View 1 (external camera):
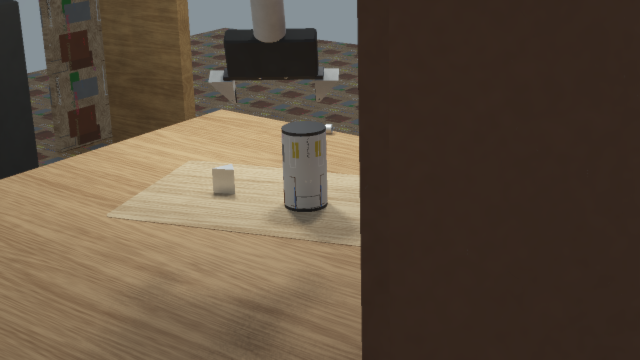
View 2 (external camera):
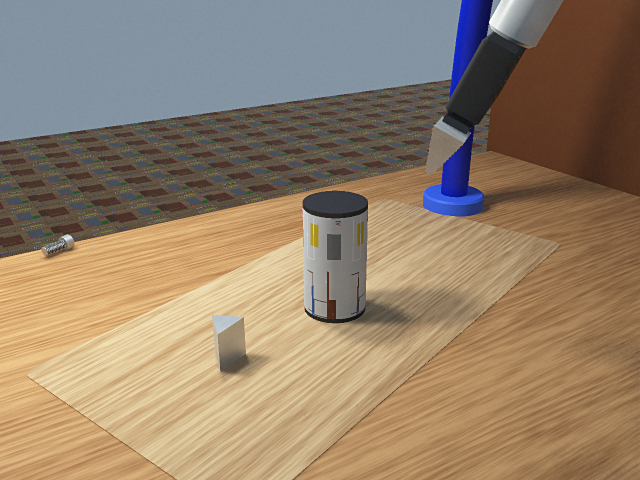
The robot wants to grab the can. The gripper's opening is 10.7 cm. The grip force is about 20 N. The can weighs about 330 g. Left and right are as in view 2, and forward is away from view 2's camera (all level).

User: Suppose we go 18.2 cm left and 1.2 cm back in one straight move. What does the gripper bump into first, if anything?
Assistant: Nothing
